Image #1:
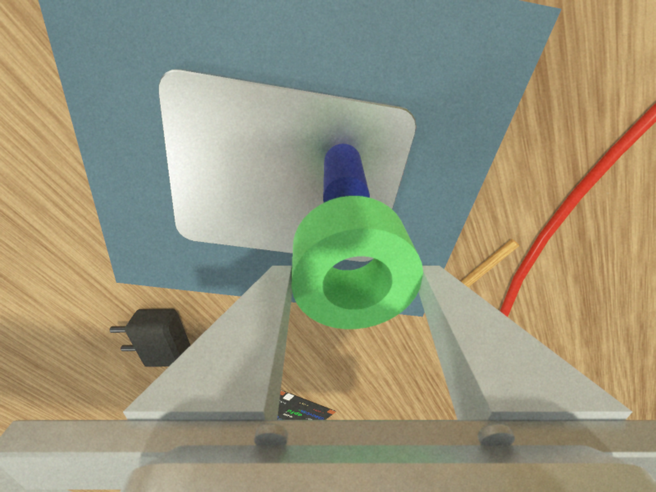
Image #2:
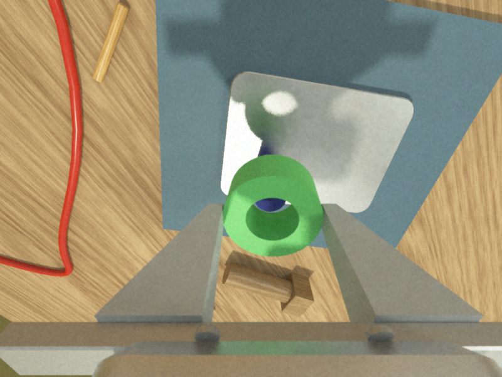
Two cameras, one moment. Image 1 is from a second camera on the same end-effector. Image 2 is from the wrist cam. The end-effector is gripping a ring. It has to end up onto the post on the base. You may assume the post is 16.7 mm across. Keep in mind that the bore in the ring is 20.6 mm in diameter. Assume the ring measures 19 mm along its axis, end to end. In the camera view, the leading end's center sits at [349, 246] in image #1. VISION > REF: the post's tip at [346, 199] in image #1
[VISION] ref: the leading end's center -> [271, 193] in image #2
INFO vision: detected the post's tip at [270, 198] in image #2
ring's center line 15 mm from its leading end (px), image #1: [355, 274]
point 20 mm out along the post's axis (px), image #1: [349, 228]
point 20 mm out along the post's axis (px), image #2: [273, 222]
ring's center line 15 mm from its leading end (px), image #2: [272, 213]
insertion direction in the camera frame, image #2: [0.00, -0.51, 0.86]
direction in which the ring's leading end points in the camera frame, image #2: [0.07, -0.50, 0.86]
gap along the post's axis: 13.5 mm
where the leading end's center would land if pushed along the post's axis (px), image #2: [270, 179]
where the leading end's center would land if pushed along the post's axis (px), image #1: [347, 226]
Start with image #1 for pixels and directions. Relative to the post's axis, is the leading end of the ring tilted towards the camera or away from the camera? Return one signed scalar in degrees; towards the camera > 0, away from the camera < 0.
1
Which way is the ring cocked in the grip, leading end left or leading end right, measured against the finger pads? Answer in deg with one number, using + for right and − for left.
-4
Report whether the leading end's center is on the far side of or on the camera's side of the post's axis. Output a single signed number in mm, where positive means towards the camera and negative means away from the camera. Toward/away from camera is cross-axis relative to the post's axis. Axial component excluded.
-11.3
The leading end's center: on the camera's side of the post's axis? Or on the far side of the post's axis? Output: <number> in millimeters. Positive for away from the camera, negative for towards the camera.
11.3
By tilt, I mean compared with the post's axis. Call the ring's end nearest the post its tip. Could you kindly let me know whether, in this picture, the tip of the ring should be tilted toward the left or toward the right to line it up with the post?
The tip should be tilted toward the right.
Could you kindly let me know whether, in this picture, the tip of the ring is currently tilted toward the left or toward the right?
The tip is tilted toward the left.
